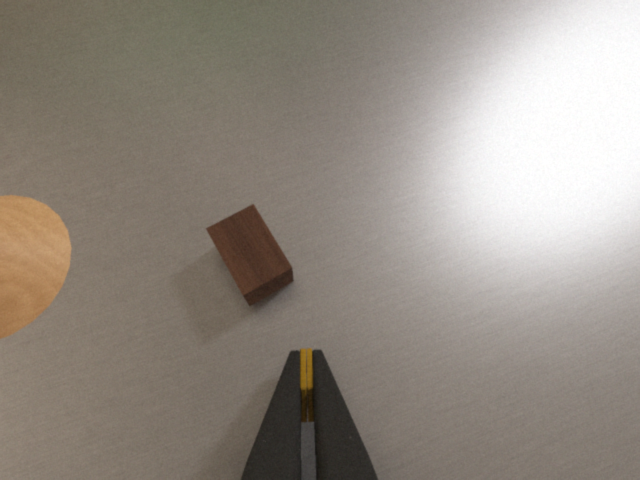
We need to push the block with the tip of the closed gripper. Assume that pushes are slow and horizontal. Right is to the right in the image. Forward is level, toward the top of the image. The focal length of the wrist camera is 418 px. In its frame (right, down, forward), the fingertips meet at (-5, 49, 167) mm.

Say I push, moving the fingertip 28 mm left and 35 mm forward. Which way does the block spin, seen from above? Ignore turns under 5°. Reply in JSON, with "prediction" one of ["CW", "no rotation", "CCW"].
{"prediction": "CW"}

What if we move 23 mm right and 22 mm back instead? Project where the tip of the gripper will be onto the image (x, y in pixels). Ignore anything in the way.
(365, 423)
